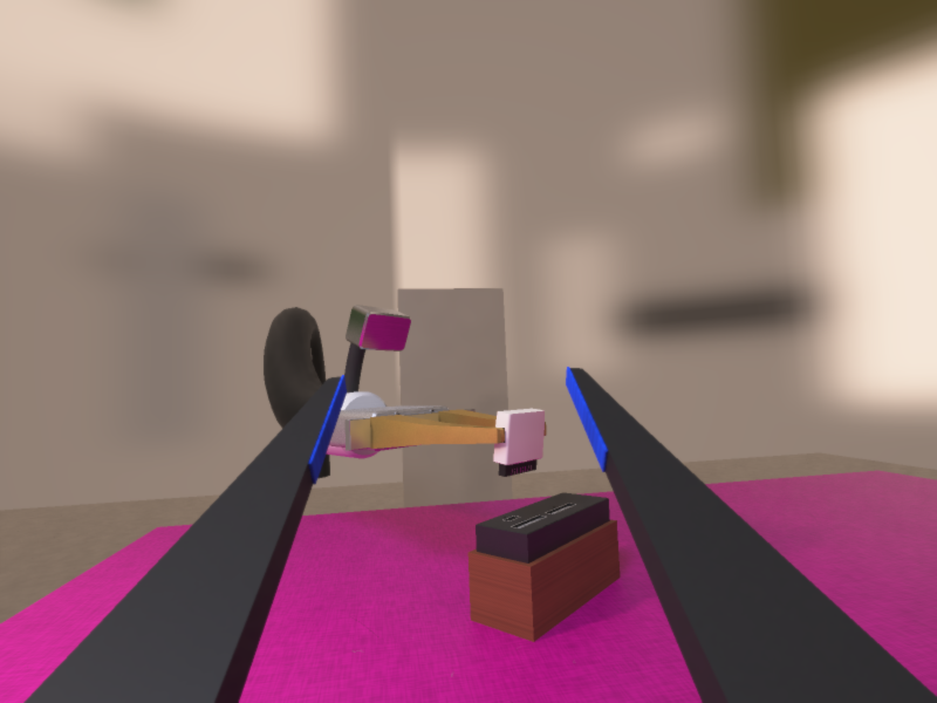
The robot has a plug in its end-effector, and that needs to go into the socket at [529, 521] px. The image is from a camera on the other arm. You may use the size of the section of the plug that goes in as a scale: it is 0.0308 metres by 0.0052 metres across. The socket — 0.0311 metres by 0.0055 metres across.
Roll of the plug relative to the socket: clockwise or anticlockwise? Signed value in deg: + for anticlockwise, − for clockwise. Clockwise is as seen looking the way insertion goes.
-4
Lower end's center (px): (517, 472)
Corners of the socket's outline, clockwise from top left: (511, 526), (539, 515), (546, 516), (519, 528)
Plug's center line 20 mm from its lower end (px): (519, 440)
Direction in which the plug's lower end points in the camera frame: [-0.06, 1.00, 0.02]
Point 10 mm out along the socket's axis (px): (528, 505)
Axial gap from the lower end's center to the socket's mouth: 32.2 mm
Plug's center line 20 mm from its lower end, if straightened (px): (516, 439)
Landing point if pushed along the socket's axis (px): (520, 526)
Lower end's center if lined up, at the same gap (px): (527, 469)
